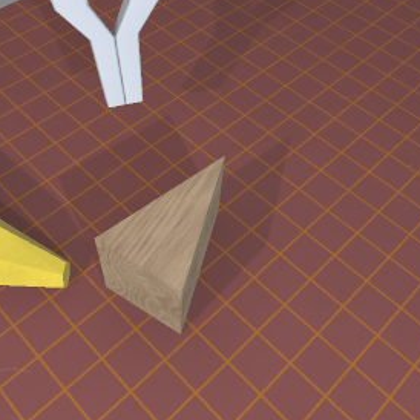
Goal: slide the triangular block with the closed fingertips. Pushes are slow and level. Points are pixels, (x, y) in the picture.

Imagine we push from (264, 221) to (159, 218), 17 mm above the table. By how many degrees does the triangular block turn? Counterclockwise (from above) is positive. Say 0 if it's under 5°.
60
